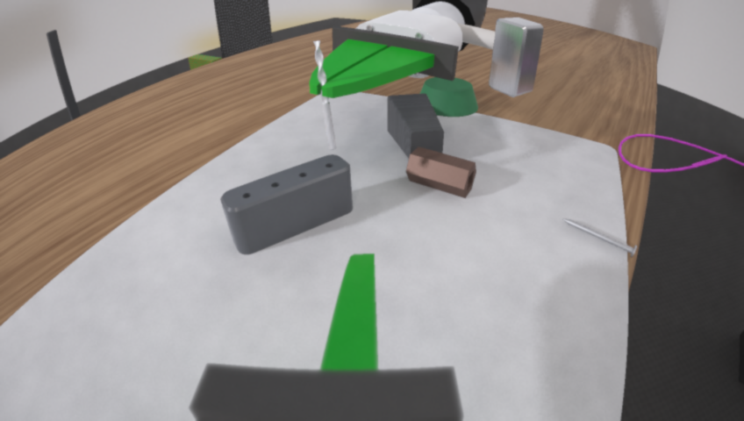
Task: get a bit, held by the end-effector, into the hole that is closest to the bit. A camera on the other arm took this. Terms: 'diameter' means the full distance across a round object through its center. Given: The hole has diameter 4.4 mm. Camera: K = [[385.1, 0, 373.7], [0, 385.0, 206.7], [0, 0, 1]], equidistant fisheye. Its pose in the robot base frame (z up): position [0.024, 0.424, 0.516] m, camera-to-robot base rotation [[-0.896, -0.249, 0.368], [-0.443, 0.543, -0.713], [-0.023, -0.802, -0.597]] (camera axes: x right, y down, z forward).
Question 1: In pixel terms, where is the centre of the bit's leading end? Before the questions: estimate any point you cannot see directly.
[332, 148]
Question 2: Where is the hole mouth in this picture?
[329, 165]
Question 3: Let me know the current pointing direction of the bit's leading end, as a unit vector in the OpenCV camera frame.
[0.10, 0.85, 0.52]
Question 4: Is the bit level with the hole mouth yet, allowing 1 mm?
No
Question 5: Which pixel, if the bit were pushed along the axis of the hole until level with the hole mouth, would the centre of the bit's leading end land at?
[334, 166]
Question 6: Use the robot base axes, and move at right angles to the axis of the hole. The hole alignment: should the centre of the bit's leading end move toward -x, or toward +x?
+x
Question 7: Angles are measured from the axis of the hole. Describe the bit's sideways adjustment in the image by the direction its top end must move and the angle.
Right, 3.5°
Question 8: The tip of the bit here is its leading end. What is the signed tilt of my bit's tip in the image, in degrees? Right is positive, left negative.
3.5°
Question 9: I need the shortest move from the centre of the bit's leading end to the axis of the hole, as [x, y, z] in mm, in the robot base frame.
[2.9, 0.1, 0.0]
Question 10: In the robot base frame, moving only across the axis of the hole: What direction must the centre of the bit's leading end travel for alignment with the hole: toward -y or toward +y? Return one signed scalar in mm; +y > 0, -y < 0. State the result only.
+0.1
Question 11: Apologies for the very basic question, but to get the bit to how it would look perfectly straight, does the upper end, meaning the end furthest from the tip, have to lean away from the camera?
No
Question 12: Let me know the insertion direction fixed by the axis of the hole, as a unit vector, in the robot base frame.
[0.00, 0.00, -1.00]
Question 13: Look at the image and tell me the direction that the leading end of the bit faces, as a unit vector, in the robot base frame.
[-0.11, 0.05, -0.99]
